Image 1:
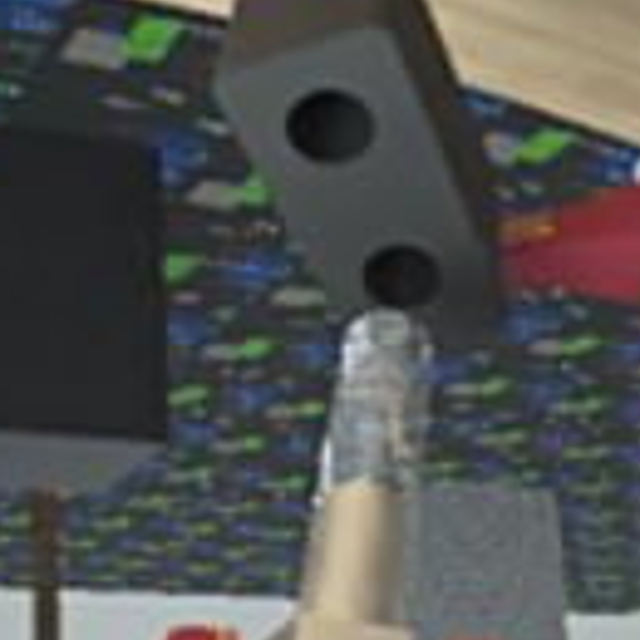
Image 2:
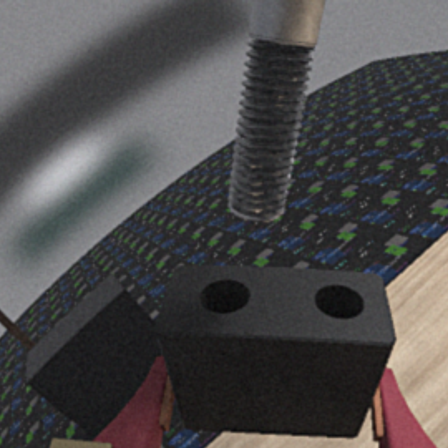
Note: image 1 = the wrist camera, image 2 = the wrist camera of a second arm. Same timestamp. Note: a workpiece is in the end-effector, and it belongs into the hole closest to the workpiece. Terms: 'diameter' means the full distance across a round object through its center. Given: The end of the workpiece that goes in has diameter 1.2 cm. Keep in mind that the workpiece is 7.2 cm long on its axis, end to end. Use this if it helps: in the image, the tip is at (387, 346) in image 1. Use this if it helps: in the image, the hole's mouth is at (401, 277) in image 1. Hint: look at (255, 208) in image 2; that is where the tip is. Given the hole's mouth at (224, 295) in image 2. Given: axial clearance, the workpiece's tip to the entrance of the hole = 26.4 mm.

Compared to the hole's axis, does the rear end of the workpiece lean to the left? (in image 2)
no
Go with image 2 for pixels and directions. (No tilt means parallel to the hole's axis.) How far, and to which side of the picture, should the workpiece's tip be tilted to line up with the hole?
7.8° to the right
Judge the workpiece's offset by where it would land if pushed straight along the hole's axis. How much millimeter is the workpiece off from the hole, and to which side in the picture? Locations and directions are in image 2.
8.0 mm to the right
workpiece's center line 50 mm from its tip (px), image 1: (353, 604)
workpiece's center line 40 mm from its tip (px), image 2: (285, 19)
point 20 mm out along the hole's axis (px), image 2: (219, 230)
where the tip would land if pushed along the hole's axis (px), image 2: (256, 299)
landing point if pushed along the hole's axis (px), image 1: (389, 236)
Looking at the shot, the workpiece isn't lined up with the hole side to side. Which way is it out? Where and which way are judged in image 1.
Left
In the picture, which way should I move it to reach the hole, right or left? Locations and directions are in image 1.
right
